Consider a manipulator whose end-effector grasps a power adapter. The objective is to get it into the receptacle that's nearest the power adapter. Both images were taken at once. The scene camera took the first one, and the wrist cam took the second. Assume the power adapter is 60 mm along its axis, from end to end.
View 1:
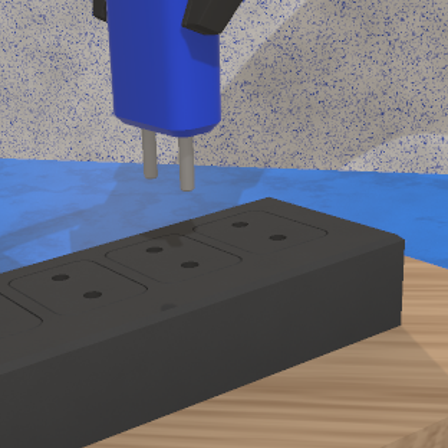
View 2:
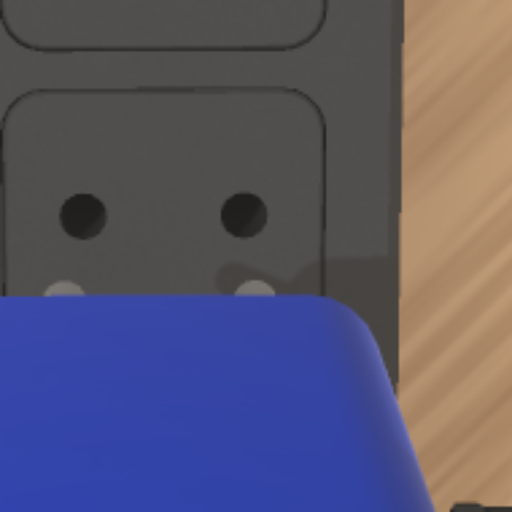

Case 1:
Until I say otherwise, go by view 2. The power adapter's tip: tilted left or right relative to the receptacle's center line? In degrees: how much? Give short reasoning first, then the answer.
Tip at (159, 299)
30 mm back along its center line: (157, 458)
If it were straight, that would be at (161, 458)
The difference has a component of 4.0 px left
At about 12.84 px/mm, that's 4.0 / 12.84 = 0.3 mm
Its back end leans asin(0.3 / 30) = 1° that way, so its tip points right
Final answer: Right, 1 degree
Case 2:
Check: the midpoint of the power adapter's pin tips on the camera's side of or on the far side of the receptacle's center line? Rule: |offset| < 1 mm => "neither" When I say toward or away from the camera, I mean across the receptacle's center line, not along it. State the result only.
neither
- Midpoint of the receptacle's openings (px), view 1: (171, 257)
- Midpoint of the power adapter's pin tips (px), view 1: (168, 183)
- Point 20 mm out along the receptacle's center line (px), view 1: (168, 195)
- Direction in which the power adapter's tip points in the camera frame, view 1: [0.09, 0.91, 0.41]
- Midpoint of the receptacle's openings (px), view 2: (163, 215)
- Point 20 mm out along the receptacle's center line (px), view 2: (165, 283)
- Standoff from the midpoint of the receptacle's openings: 23.9 mm
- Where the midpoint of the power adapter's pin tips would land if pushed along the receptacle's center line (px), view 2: (159, 216)
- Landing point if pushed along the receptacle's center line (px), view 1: (172, 257)
